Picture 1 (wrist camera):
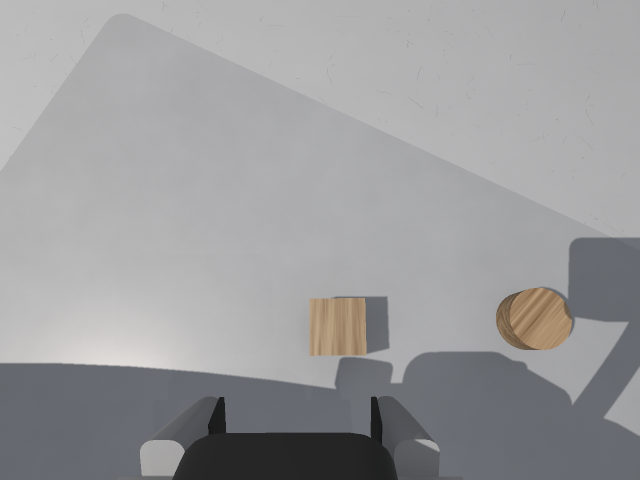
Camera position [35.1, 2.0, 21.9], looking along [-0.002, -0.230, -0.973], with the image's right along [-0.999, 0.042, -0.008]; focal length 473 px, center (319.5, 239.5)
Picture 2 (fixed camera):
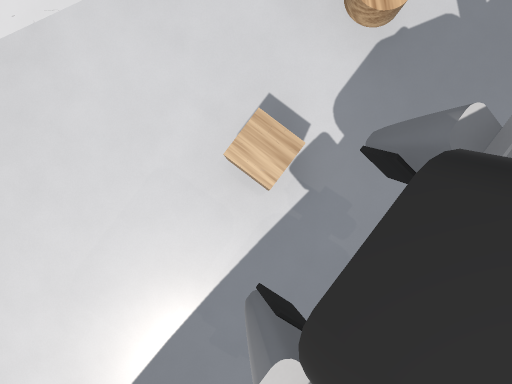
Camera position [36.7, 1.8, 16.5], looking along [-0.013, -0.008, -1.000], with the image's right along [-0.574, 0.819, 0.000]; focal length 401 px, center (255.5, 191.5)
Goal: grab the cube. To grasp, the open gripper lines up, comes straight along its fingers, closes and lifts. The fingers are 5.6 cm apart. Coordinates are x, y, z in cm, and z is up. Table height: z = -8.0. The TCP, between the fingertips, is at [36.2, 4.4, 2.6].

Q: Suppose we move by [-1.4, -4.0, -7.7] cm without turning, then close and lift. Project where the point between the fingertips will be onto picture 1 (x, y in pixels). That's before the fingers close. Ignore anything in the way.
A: [328, 322]

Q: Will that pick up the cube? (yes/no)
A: yes

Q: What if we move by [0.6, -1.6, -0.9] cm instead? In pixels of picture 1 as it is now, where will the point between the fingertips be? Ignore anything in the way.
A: [282, 372]

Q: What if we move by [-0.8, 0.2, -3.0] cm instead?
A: [319, 411]
